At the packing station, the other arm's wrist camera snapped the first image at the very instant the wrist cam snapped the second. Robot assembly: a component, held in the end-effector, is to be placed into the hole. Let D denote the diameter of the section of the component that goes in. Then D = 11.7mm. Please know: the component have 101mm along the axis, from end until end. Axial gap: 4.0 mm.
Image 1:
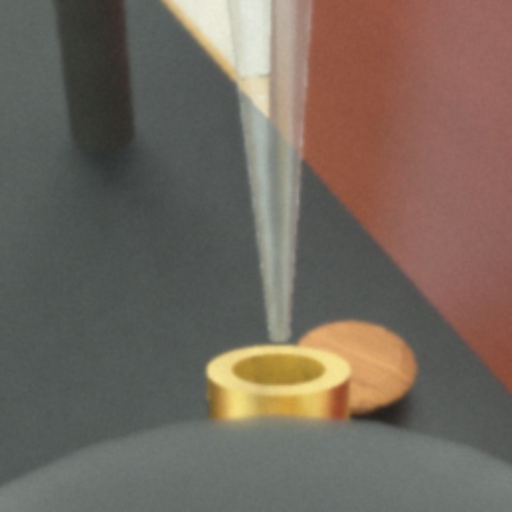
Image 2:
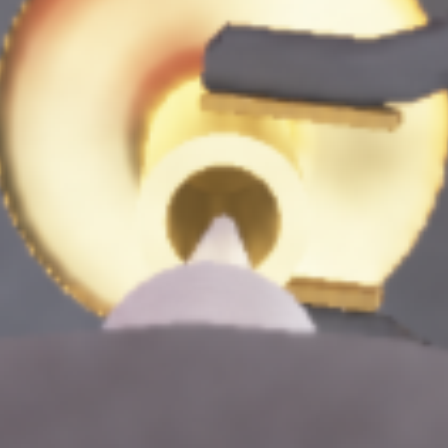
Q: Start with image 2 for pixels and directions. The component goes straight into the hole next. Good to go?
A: Yes. It's lined up and straight, so slide it straight in.
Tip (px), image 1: (279, 339)
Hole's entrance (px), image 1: (278, 368)
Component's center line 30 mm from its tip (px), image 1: (272, 88)
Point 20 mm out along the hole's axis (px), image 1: (278, 212)
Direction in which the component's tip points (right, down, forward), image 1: [0.03, 0.93, 0.37]
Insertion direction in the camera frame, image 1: [0.00, 0.92, 0.40]
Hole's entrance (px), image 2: (223, 221)
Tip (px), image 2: (223, 227)
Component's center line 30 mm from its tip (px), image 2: (215, 300)
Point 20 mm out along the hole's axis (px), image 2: (224, 260)
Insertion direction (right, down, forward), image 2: [0.04, -0.22, 0.98]
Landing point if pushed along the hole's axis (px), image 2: (223, 220)
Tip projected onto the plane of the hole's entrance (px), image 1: (279, 368)
